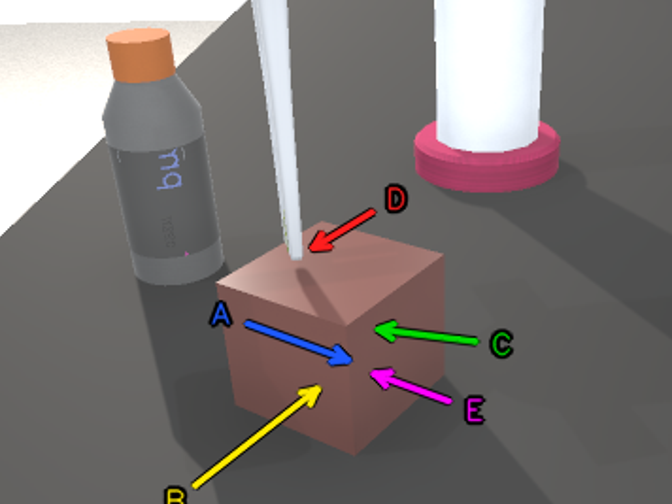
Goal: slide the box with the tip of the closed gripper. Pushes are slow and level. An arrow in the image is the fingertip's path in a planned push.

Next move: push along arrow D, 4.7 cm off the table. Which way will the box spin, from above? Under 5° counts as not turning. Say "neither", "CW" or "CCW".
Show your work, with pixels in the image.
The push goes from (372, 211) to (312, 248).
In the image, it goes mostly left.
The center of mass is at (337, 331). Projected to the push's height, it's at (333, 286).
The push's line passes above the center of mass.
Pushing left, above the center of mass, turns it counterclockwise.
Answer: CCW
